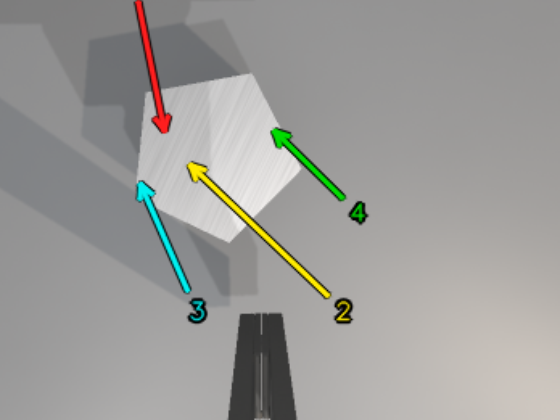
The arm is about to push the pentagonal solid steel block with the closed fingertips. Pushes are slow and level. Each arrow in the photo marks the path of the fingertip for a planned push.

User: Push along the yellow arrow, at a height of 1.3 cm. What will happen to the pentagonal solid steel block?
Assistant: It slides, and turns clockwise by about 35° (seen from above).
